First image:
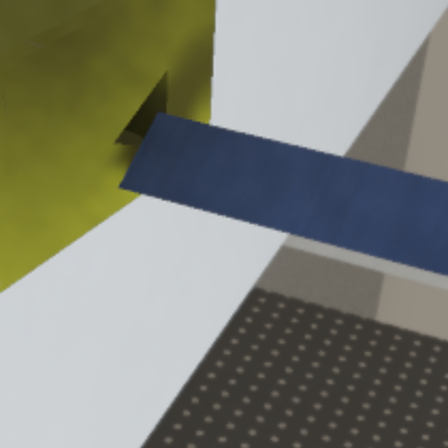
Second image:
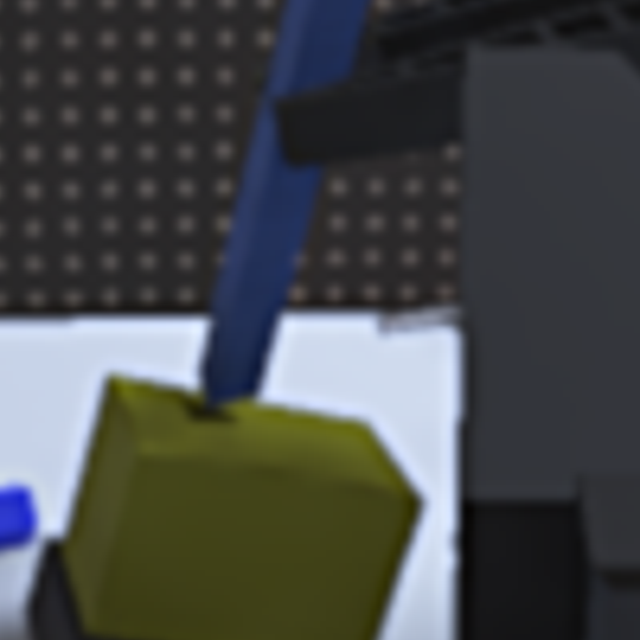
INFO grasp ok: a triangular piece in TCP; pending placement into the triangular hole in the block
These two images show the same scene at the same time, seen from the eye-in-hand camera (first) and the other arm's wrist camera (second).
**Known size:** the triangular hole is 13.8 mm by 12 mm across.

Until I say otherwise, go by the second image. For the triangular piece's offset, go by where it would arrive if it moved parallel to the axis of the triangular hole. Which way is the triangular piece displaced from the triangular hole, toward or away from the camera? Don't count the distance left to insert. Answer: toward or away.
away
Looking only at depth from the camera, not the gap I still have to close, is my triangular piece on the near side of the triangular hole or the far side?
It's on the far side.
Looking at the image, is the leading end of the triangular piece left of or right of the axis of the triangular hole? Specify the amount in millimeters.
2 mm right
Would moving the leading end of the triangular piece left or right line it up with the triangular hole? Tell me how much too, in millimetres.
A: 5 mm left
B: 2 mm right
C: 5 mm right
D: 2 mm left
D
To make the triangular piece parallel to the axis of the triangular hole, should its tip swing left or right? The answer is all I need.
Left
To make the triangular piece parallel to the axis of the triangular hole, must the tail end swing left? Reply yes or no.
No
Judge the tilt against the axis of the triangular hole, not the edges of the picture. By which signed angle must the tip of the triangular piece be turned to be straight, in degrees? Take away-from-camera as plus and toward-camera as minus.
-10°
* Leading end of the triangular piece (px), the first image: [148, 163]
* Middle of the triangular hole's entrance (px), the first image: [149, 120]
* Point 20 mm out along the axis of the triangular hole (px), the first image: [262, 173]
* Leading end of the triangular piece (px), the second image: [221, 392]
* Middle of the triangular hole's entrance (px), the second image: [205, 412]
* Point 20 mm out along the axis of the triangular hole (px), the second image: [236, 307]
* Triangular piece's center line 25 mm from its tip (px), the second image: [252, 268]
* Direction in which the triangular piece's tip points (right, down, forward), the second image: [-0.25, 0.81, 0.52]
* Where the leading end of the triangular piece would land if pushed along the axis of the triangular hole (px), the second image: [217, 405]
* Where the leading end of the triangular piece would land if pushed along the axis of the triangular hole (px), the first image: [134, 156]
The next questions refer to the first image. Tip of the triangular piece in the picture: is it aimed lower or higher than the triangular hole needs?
lower
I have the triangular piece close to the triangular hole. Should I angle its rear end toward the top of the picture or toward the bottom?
Bottom
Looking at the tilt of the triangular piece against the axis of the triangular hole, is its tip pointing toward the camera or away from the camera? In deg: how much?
2° away
